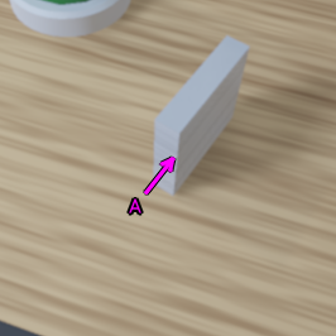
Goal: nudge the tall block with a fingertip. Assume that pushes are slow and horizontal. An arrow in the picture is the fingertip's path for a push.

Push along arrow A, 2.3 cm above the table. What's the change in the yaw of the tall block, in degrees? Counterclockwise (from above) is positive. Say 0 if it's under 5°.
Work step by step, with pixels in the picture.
The push goes from [146, 192] to [172, 159].
In the picture, it goes mostly up.
The center of mass is at [199, 118]. Projected to the push's height, it's at [197, 127].
The push's line passes through the center of mass.
Pushing up, through the center of mass, slides it with almost no turn.
Answer: 0
